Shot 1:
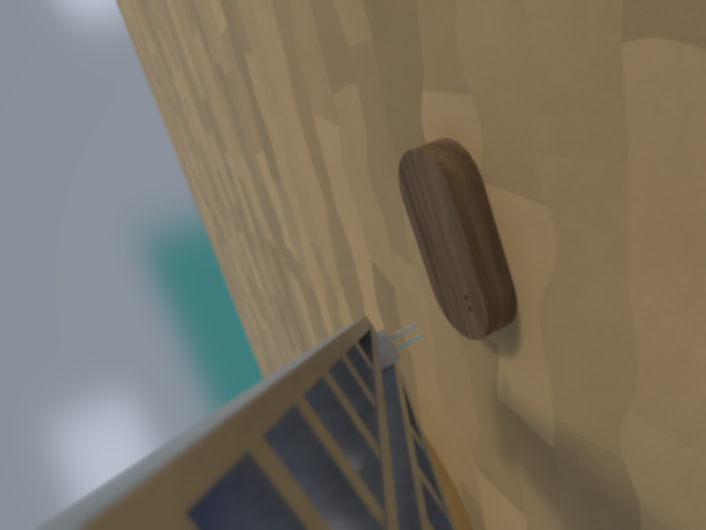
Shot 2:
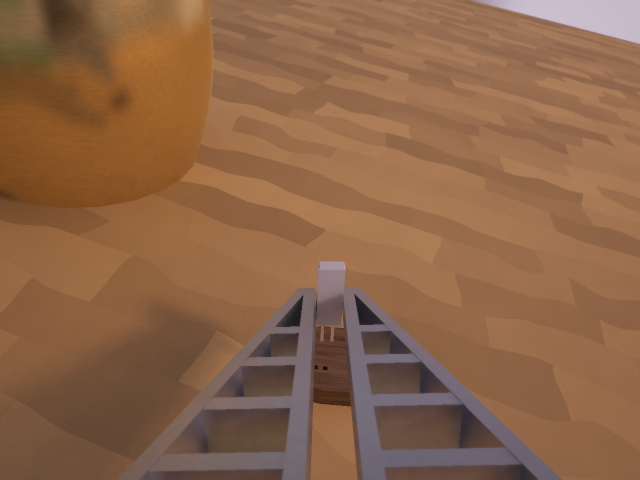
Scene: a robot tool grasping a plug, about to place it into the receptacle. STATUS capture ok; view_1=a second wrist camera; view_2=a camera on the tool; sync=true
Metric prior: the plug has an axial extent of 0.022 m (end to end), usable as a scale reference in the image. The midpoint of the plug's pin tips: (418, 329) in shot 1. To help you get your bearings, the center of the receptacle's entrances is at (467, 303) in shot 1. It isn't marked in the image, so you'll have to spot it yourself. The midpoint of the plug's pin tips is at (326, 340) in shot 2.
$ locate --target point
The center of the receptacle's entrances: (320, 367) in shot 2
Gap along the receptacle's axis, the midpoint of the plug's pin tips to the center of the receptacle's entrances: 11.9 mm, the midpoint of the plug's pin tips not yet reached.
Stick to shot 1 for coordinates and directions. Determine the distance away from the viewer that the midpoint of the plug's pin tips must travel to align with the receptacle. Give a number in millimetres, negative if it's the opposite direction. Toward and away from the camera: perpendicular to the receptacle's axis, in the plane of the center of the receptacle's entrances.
-1
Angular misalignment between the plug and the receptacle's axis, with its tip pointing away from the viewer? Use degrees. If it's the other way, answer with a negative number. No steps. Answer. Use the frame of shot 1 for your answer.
-16
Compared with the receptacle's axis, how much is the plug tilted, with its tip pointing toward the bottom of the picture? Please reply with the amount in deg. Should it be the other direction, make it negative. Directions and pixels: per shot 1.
-2
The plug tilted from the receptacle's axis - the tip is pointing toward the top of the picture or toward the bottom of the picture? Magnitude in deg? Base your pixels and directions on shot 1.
up, 2°
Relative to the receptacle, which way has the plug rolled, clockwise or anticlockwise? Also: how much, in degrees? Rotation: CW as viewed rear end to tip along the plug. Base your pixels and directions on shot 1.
anticlockwise, 1°
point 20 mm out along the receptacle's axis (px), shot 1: (383, 344)
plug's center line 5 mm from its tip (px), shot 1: (396, 341)
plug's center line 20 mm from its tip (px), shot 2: (331, 273)
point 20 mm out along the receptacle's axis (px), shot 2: (335, 322)
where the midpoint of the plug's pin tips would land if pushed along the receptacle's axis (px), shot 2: (318, 365)
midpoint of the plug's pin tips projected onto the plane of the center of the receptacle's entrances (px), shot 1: (467, 306)
